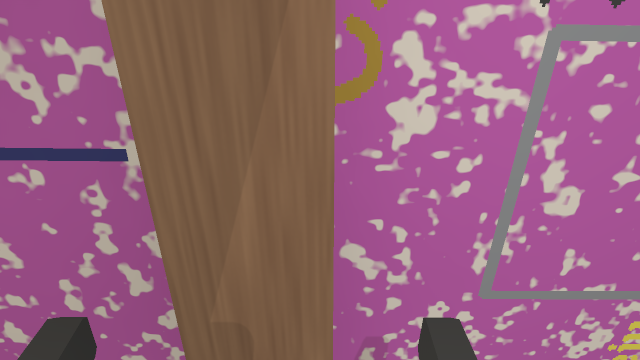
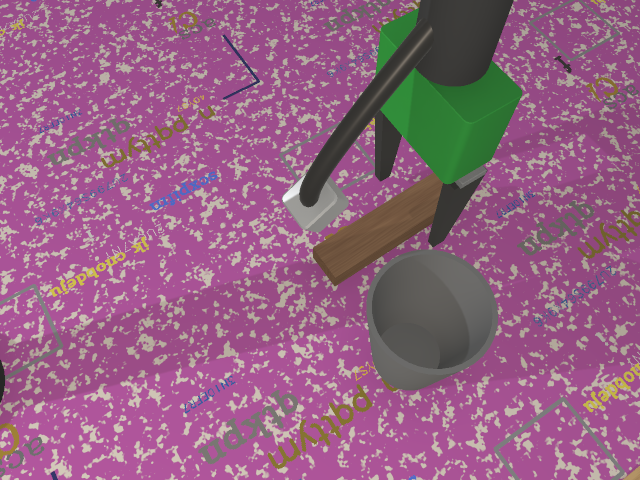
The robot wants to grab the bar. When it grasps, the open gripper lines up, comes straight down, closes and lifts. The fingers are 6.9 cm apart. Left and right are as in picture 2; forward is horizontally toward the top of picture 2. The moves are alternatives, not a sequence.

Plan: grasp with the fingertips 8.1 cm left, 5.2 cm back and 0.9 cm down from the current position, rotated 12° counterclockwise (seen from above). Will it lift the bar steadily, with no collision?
No.

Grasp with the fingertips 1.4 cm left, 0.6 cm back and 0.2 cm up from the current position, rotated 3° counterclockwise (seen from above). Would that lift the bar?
No.

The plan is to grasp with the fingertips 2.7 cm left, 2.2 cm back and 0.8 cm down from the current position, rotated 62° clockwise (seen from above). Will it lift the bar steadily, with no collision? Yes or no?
No

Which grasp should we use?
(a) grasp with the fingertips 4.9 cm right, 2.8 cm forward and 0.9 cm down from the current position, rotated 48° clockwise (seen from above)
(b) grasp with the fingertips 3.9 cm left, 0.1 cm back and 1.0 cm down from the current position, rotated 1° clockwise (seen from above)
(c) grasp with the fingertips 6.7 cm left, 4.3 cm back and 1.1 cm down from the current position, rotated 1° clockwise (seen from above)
(c)

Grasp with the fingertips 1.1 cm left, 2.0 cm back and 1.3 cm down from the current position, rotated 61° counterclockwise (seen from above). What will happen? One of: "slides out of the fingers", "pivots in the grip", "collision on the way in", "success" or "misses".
collision on the way in

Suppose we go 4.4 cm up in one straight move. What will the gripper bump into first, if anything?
Nothing

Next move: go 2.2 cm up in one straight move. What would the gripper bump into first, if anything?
Nothing
